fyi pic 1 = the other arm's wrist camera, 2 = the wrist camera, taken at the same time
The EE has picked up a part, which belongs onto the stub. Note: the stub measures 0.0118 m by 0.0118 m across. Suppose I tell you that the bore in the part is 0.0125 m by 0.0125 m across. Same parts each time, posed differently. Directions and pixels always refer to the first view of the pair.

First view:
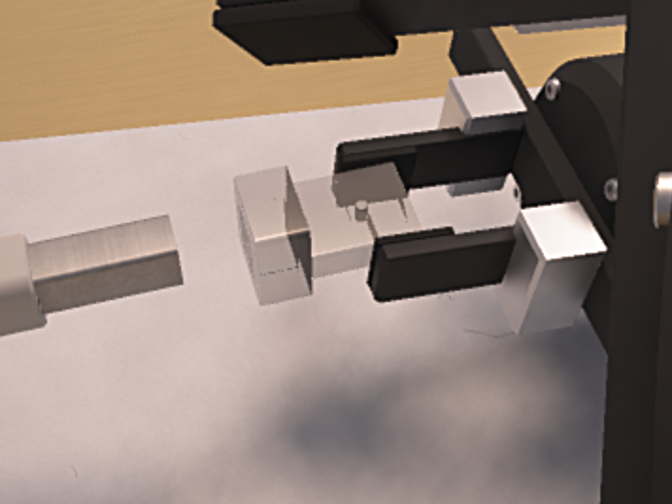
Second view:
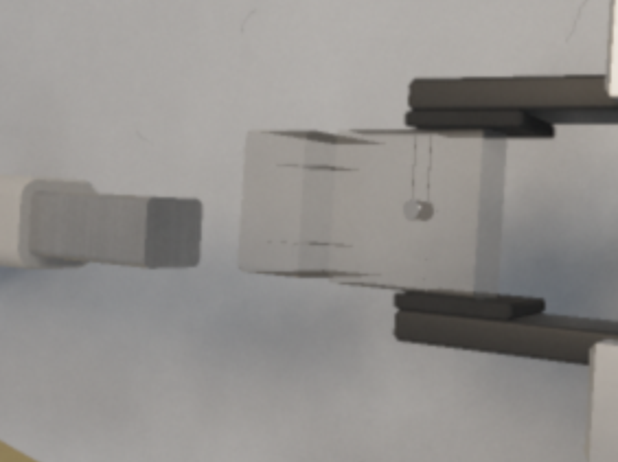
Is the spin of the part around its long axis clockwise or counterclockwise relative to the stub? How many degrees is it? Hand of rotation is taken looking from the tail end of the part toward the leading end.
clockwise, 1°
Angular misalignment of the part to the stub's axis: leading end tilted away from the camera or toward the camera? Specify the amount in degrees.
0°
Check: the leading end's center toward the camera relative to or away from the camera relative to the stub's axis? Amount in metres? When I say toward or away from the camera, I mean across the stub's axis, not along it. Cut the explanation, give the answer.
away, 0.0108 m
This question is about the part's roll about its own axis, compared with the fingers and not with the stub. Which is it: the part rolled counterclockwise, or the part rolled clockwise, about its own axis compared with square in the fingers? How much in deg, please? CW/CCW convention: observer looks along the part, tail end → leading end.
0°
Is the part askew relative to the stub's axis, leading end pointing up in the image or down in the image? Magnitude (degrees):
0°
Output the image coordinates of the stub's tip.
(176, 249)
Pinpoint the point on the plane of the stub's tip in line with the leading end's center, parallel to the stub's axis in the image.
(176, 257)

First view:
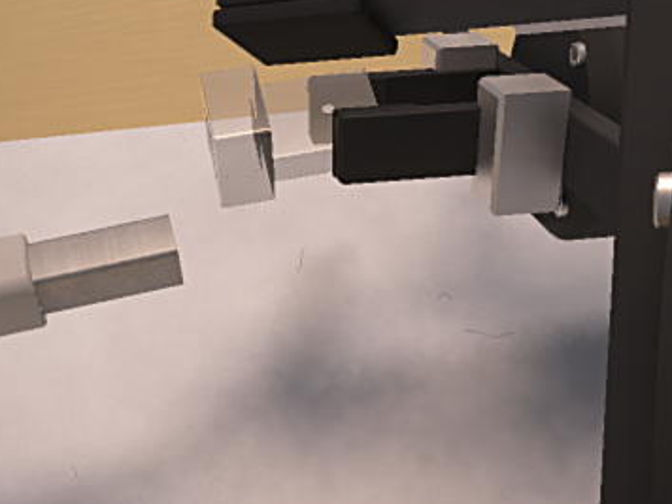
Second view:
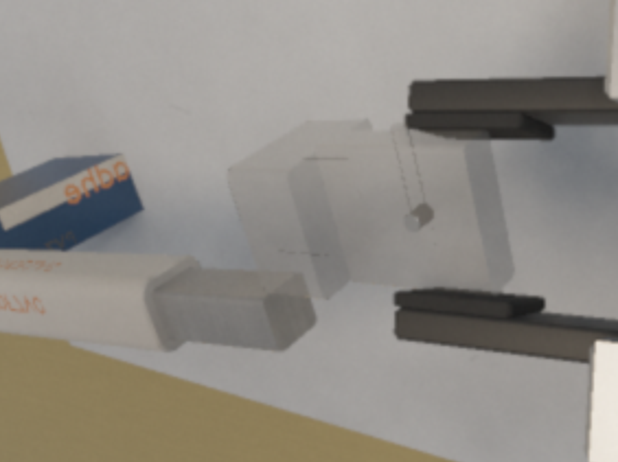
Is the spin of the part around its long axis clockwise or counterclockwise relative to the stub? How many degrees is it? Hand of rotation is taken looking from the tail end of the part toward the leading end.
counterclockwise, 2°
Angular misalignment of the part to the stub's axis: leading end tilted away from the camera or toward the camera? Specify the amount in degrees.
away, 2°
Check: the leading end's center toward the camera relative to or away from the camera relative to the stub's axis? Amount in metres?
away, 0.0130 m
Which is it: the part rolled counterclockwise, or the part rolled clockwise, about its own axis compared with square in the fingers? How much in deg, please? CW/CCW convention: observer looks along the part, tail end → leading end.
counterclockwise, 29°
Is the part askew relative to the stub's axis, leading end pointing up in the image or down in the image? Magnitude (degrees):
up, 2°
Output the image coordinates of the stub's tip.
(176, 249)
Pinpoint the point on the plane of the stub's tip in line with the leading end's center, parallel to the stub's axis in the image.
(153, 153)
